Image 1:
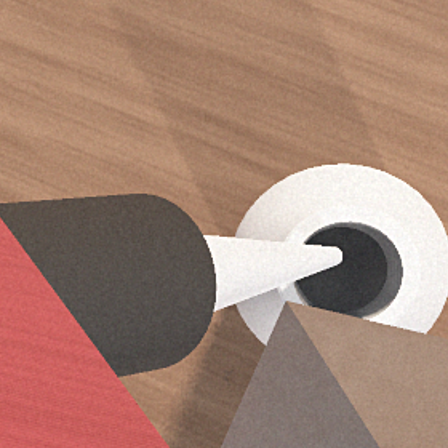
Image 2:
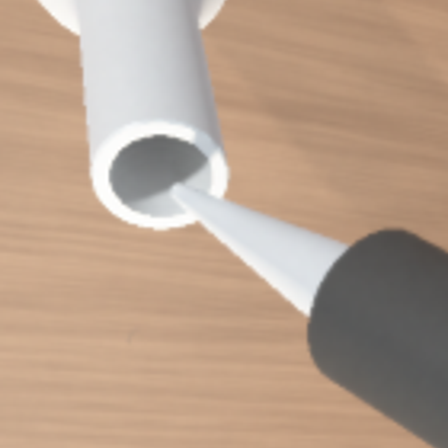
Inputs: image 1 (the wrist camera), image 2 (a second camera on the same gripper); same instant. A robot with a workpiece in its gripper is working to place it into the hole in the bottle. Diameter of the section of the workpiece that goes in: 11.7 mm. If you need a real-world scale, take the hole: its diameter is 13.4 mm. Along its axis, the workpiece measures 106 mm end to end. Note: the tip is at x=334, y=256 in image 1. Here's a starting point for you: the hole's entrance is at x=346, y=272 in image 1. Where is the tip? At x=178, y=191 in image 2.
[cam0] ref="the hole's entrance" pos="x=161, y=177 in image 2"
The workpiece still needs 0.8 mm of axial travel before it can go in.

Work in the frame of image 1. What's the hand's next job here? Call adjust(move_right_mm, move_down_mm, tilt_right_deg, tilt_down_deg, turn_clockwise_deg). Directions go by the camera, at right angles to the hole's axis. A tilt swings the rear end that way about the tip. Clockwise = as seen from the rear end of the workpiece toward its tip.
adjust(1.6, 2.1, 32, -4, 0)
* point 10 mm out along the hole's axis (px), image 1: x=348, y=273
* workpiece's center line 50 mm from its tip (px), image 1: x=78, y=290
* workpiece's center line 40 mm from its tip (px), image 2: x=376, y=309
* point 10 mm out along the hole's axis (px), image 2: x=168, y=224
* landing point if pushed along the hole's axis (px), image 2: x=177, y=188
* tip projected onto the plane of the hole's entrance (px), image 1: x=334, y=256

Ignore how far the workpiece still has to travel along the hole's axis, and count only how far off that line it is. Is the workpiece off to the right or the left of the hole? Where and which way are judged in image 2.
It's off to the right.

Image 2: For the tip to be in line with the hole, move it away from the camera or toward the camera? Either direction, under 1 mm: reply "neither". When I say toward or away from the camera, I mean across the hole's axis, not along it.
toward
